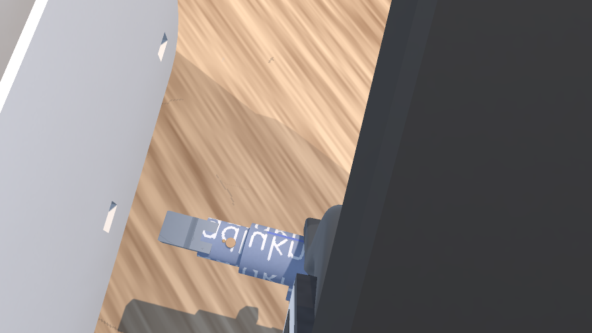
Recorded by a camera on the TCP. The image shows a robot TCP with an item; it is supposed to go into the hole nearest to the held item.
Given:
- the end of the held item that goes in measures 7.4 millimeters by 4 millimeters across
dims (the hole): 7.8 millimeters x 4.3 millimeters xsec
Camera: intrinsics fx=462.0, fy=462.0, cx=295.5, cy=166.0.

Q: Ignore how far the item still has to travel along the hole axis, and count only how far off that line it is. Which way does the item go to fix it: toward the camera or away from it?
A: Away from the camera, 10 mm.
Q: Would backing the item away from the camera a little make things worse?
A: No
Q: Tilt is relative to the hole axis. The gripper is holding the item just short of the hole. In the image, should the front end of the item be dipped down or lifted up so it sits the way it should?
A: down
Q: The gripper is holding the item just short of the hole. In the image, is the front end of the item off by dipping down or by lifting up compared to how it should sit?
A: up
